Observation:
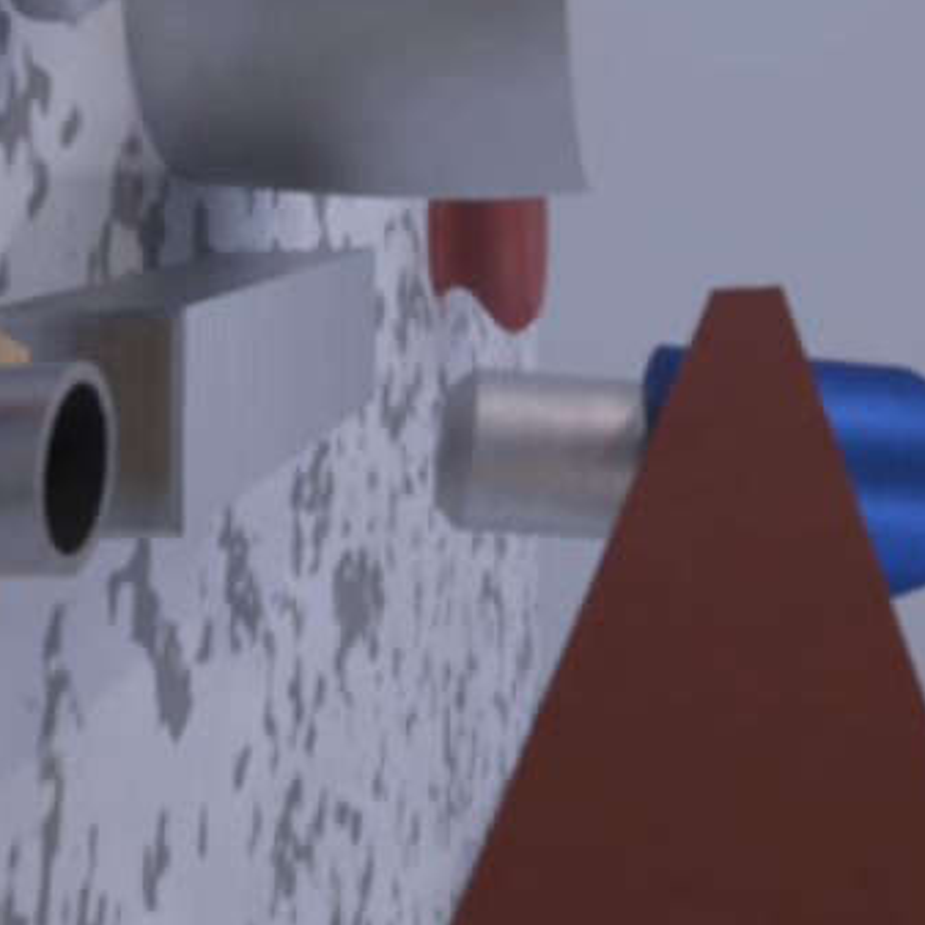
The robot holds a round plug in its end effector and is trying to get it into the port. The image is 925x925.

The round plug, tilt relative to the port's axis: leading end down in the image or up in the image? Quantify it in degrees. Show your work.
Leading end at [441, 445]
30 mm back along its center line: [875, 478]
If it were straight, that would be at [899, 431]
The difference has a component of 47.2 px down in the image
At about 15.56 px/mm, that's 47.2 / 15.56 = 3.0 mm
Its back end leans asin(3.0 / 30) = 6° that way, so its leading end points up in the image
Answer: 6° up

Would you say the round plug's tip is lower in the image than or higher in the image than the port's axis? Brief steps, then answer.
Leading end at [441, 445], port at [76, 467]
Gap along the axis ≈ 22.9 mm
Pushed straight in, it lands at [91, 456]
Its miss has a component of 10.8 px up in the image
Scale that way ≈ 16.24 px/mm
Offset = 10.8 / 16.24 = 0.7 mm
Answer: higher

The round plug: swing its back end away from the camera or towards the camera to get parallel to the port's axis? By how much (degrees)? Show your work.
If it were straight, the round plug would be seen about 80° from end-on
It's seen about 95° from end-on
Its back end leans 95 - 80 = 15° away from the camera, so its leading end points towards the camera
Answer: 15° towards

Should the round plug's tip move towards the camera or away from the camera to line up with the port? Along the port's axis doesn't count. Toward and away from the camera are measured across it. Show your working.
Leading end at [441, 445], port at [76, 467]
Gap along the axis ≈ 22.9 mm
Pushed straight in, it lands at [91, 456]
Its miss has a component of 14.2 px away from the camera
Scale that way ≈ 5.89 px/mm
Offset = 14.2 / 5.89 = 2.4 mm
Answer: towards

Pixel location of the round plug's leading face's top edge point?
[448, 388]

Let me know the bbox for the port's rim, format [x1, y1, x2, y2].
[41, 380, 108, 556]

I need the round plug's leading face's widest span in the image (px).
115

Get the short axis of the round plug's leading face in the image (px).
10
